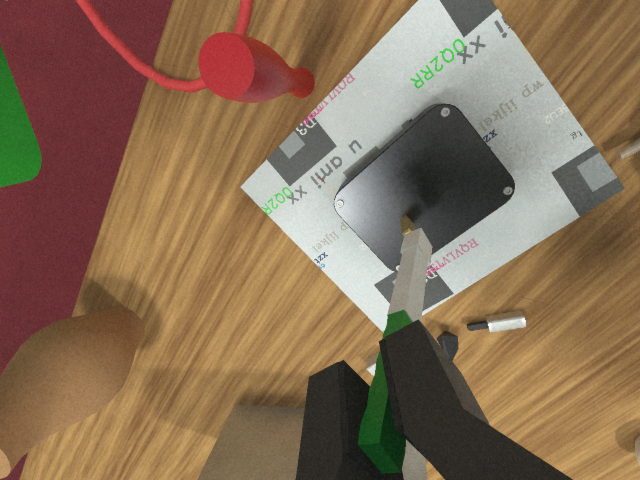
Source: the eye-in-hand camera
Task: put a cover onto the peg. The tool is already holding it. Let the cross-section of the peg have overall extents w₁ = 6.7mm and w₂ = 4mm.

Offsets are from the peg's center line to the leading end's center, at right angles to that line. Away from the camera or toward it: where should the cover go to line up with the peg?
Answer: Away from it

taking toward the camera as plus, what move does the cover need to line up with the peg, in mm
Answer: -1 mm

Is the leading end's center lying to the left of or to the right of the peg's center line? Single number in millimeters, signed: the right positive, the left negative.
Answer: +3

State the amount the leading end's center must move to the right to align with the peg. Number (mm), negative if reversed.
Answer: -3

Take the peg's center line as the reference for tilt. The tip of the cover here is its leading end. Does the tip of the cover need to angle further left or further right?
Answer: Further left

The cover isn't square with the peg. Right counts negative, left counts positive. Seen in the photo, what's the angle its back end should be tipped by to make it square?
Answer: -10°

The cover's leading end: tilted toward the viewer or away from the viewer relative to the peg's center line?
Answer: toward

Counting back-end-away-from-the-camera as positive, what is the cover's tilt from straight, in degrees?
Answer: 3 degrees

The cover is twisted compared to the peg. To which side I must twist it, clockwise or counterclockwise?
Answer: Counterclockwise

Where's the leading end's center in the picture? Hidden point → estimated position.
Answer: (418, 240)

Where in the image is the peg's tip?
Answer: (409, 236)

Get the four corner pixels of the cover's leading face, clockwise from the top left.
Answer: (404, 234), (421, 227), (432, 247), (415, 254)

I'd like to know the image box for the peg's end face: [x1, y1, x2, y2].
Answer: [404, 231, 415, 241]

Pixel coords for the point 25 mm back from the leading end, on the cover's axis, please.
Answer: (413, 270)

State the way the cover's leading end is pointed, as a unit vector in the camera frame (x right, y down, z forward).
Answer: [0.31, -0.45, 0.84]

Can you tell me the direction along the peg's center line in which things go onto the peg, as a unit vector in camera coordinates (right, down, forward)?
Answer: [0.15, -0.38, 0.91]

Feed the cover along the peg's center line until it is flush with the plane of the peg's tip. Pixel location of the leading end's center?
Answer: (416, 232)

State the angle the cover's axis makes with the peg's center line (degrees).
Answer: 11°
